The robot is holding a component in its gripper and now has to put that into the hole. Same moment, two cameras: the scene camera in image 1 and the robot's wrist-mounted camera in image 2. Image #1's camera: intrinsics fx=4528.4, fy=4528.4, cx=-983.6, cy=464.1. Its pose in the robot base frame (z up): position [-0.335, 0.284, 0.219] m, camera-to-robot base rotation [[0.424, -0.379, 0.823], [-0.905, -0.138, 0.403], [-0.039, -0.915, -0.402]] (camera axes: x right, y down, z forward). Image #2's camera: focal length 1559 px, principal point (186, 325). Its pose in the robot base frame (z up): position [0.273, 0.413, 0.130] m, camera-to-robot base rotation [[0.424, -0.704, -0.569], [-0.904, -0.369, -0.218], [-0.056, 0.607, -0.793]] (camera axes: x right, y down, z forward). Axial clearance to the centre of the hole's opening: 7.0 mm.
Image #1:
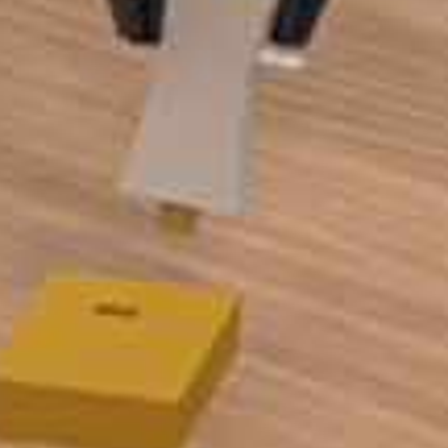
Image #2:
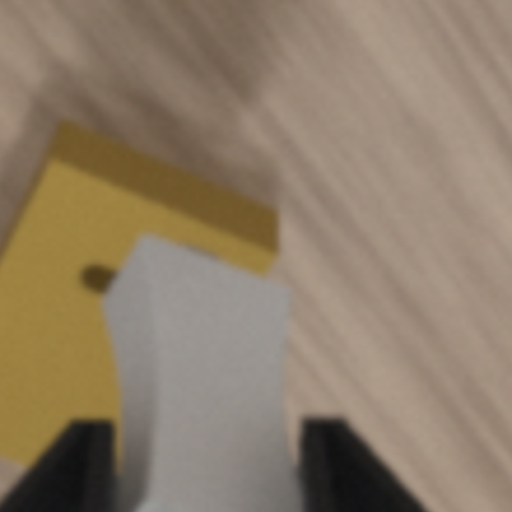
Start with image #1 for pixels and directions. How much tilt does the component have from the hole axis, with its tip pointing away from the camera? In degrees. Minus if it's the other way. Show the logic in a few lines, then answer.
Tip at (176, 230)
20 mm back along its center line: (203, 81)
If it were straight, that would be at (186, 77)
The difference has a component of 2.3 px closer to the camera
At about 2.66 px/mm, that's 2.3 / 2.66 = 0.9 mm
Its tail end leans asin(0.9 / 20) = 3° that way, so its tip points farther from the camera
So: 3
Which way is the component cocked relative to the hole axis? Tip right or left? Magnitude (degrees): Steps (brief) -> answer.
Tip at (176, 230)
20 mm back along its center line: (203, 81)
If it were straight, that would be at (186, 77)
The difference has a component of 16.4 px right
At about 8.47 px/mm, that's 16.4 / 8.47 = 1.9 mm
Its tail end leans asin(1.9 / 20) = 5° that way, so its tip points left
So: 5 degrees left
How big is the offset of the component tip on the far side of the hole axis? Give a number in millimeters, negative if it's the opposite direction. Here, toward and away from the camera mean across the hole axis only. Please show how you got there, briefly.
Image #1: tip at (176, 230), hole at (115, 309)
Image #2: tip at (195, 260), hole at (107, 284)
Let g be the gap along the axis, d the offset away from image #1's camera, and s the offset to the right in image #1
s ≈ 6.7 mm
In image #1 it looks 10.2 mm out along the axis: 0.93 g + 0.37 d = 10.2
In image #2 it looks -3.4 mm out along the axis: 0.59 g - 0.8 d + 0.07 s = -3.4
Solving: g = 7.0 mm, d = 10.0 mm
So: 10.0
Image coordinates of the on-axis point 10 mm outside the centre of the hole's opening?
(120, 233)
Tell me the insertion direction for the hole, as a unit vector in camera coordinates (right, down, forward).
[0.04, 0.91, 0.40]
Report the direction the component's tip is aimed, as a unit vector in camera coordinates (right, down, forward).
[-0.04, 0.89, 0.46]
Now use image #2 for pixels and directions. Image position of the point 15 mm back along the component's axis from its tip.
(201, 373)
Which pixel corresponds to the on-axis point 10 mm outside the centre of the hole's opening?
(96, 347)
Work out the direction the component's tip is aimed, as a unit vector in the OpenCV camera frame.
[-0.03, -0.66, 0.75]
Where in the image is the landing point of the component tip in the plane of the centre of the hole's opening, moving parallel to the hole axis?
(199, 217)
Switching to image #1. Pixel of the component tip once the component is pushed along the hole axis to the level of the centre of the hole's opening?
(172, 283)
